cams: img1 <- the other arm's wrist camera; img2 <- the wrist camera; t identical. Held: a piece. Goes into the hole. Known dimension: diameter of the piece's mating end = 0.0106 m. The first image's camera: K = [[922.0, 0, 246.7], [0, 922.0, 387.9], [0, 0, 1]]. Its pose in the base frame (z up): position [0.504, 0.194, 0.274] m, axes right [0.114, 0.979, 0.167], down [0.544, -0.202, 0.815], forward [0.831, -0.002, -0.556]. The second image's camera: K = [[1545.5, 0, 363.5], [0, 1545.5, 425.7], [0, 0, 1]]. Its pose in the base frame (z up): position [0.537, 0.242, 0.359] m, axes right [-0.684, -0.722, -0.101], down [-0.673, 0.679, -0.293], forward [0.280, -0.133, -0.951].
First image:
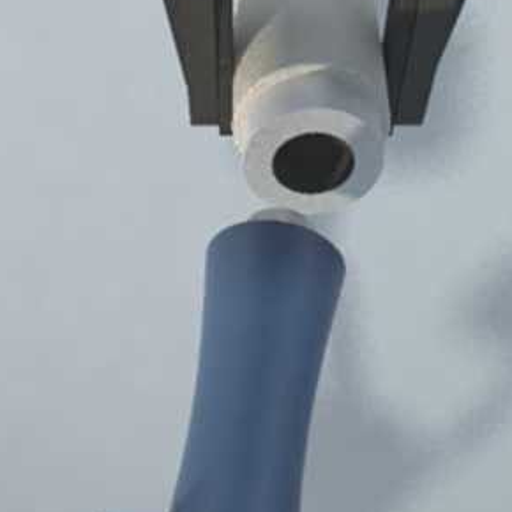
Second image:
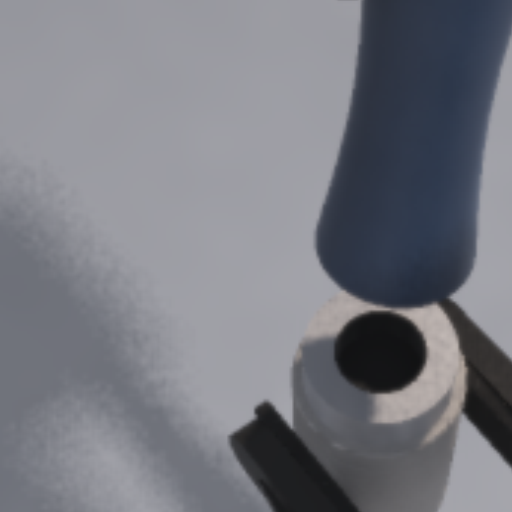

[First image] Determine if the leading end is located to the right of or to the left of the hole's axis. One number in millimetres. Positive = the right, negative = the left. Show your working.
Leading end at [280, 231], hole at [313, 164]
Gap along the axis ≈ 8.4 mm
Pushed straight in, it lands at [279, 188]
Its miss has a component of 34.3 px to the left
Scale that way ≈ 7.09 px/mm
Offset = 34.3 / 7.09 = 4.8 mm
Answer: -4.8

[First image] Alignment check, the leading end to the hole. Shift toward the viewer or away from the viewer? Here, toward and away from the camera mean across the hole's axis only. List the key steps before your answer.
The first image: leading end at [280, 231], hole at [313, 164]
The second image: leading end at [390, 273], hole at [380, 351]
Let g be the gap along the axis, d the offset away from the first image's camera, and s the offset to the right in the first image
s ≈ -4.8 mm
In the first image it looks 8.7 mm out along the axis: 0.69 g + 0.73 d + 0.02 s = 8.7
In the second image it looks 0.5 mm across the axis (right is positive): -0.7 d - 0.71 s = 0.5
Solving: g = 8.4 mm, d = 4.2 mm
Answer: toward

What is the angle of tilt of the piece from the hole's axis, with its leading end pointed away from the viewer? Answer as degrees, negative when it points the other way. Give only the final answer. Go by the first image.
-3

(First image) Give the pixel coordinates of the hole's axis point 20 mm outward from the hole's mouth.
[319, 275]

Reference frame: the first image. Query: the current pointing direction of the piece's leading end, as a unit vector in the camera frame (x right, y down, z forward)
[0.14, -0.86, 0.48]

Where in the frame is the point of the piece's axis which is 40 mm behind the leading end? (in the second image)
[435, 28]

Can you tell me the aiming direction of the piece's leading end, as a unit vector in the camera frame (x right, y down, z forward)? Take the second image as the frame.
[-0.10, 0.53, 0.85]

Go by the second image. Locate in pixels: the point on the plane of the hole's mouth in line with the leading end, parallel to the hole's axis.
[387, 306]

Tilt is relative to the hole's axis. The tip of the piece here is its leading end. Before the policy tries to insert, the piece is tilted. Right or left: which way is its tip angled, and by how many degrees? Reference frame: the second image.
Left, 4 degrees

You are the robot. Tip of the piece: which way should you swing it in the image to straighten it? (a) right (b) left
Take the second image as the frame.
a

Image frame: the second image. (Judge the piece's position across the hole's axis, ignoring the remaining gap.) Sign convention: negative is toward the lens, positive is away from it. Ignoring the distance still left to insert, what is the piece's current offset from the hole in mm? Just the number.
6.4
